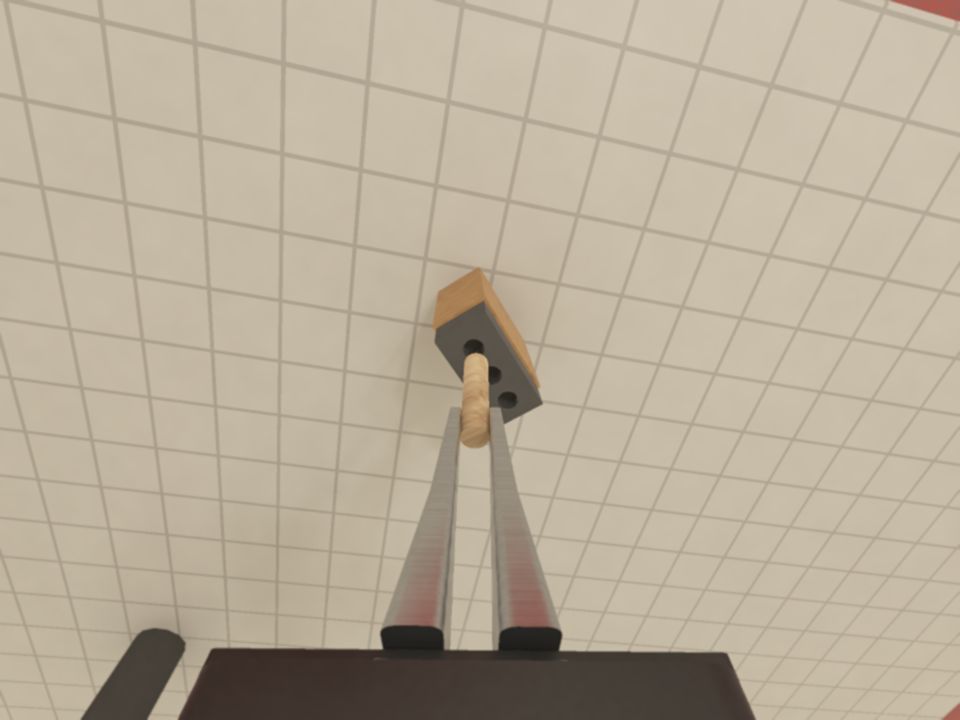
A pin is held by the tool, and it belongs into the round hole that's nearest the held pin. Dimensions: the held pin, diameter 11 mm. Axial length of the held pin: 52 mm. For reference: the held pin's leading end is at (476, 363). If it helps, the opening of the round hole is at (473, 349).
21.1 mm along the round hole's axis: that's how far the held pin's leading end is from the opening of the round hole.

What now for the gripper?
Swing the pin's tail end 3 degrees right and 6 degrees to the near side, pivoting on its tip. Move the pin 0.6 mm left and 1.9 mm to the far side. Then push it straight in.
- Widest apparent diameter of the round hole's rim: 22 px
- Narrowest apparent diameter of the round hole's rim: 20 px
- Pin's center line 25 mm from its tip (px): (475, 395)
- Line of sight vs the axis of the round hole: 24 degrees
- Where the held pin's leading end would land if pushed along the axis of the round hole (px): (474, 346)
